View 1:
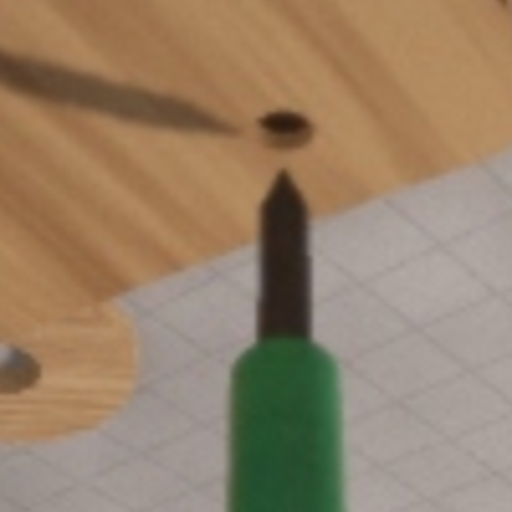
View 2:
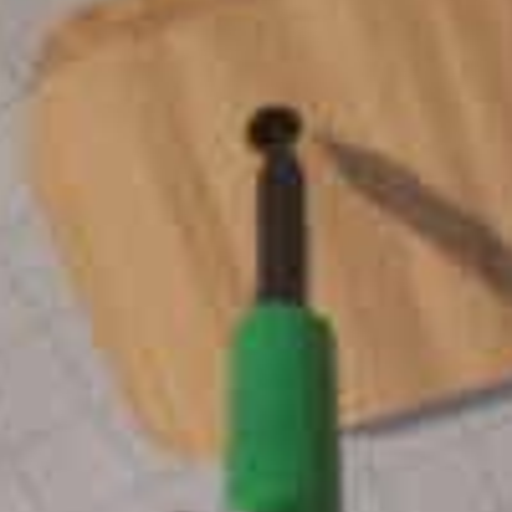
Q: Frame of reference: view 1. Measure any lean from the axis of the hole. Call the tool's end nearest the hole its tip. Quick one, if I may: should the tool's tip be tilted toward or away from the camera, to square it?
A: Toward
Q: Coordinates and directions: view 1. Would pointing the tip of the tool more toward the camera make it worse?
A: No
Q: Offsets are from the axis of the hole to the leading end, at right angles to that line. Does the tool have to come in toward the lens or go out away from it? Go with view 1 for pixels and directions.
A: in
